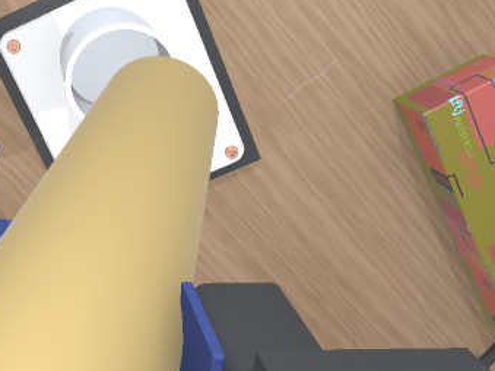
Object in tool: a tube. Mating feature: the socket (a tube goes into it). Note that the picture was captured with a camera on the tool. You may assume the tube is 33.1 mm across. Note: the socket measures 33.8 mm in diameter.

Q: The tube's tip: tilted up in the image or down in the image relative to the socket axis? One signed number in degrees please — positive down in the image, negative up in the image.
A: -4
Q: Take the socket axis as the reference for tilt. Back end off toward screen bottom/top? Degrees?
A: Toward screen bottom, 4°
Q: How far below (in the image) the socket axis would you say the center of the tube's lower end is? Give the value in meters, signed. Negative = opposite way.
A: 0.0029
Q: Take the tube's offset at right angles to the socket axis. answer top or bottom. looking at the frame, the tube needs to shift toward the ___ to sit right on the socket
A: top
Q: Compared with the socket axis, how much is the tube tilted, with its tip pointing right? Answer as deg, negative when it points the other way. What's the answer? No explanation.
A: 20
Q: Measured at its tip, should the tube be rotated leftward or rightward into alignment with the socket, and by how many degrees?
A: Leftward, 20°
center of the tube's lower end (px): (158,110)
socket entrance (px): (123,80)
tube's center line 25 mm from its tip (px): (144,146)
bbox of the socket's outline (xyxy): [70, 29, 175, 129]
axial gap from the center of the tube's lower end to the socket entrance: 0.0220 m
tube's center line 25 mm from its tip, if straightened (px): (180,142)
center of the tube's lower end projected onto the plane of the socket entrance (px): (144,89)
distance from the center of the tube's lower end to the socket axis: 0.0076 m
